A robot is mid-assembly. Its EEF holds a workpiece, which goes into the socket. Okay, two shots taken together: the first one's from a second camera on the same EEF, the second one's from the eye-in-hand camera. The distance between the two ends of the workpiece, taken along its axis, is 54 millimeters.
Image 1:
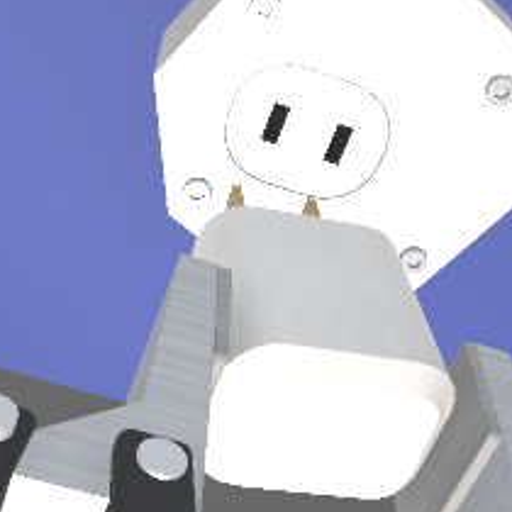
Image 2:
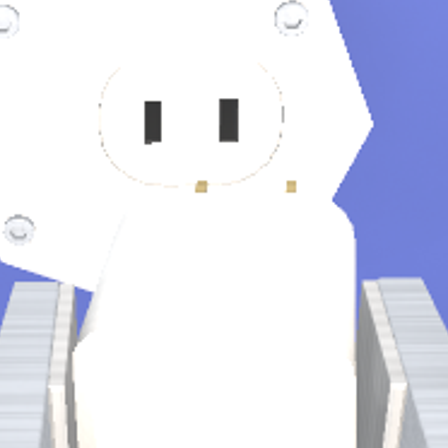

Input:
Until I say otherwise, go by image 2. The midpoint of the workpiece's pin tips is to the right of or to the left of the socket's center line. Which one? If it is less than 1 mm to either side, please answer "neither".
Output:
right

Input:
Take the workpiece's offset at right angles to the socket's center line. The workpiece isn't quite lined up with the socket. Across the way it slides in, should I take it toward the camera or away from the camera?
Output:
away

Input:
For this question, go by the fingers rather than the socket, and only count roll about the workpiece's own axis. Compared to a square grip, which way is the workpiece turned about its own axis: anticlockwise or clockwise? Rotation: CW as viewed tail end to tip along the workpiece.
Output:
anticlockwise

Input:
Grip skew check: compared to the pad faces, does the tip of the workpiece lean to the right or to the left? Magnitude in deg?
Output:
right, 8°

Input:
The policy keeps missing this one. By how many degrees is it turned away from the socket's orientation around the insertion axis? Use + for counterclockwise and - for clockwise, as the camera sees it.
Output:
4°

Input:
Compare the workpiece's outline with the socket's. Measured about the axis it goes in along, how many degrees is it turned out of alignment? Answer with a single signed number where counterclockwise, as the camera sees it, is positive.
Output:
+4 degrees

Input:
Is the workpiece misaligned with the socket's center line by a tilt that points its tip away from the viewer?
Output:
yes

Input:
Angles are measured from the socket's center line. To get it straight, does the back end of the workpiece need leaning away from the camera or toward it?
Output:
Away from the camera

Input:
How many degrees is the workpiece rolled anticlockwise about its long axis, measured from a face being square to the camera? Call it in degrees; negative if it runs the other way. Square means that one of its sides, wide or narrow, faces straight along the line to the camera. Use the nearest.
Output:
10

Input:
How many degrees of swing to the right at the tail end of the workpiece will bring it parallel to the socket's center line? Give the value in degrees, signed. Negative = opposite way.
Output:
8

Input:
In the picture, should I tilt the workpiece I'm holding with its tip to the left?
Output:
Yes

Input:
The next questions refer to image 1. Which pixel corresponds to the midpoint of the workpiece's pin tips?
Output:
[268, 206]

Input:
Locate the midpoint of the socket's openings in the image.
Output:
[307, 134]

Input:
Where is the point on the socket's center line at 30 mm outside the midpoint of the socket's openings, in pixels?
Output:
[314, 209]

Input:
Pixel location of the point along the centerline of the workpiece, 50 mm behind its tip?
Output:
[323, 421]

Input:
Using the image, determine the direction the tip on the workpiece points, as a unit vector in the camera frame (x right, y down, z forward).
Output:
[-0.12, -0.58, 0.80]

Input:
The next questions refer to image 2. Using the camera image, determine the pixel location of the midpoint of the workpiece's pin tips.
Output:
[247, 198]

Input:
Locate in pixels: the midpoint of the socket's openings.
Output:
[190, 121]

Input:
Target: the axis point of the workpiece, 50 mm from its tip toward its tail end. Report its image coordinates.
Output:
[212, 412]

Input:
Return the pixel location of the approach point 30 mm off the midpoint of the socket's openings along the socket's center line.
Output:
[197, 211]

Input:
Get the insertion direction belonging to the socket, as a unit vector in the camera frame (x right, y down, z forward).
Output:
[0.01, -0.53, 0.85]

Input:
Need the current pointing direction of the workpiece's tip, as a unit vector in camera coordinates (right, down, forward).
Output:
[0.15, -0.50, 0.85]

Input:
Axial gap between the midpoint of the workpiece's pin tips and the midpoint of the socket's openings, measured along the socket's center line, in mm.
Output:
30.1 mm

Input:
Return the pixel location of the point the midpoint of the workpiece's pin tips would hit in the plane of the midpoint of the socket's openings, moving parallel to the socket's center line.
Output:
[234, 110]

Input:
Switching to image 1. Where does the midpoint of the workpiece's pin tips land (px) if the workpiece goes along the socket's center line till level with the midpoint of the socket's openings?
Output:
[267, 131]

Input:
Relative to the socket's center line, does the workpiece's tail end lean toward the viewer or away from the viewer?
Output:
away

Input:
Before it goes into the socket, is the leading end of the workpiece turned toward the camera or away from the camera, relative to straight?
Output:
toward
